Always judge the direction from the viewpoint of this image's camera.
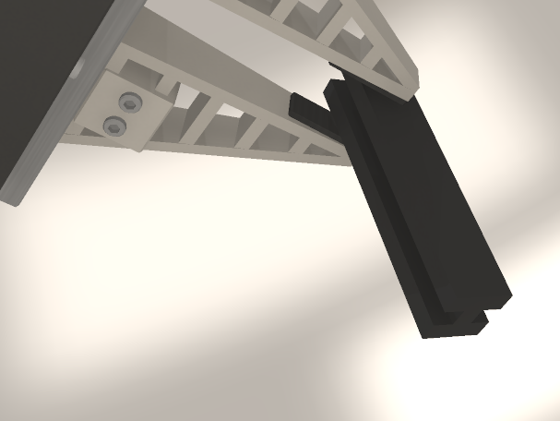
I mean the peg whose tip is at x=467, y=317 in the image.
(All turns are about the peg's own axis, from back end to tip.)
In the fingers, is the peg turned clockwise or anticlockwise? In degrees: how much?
9 degrees anticlockwise
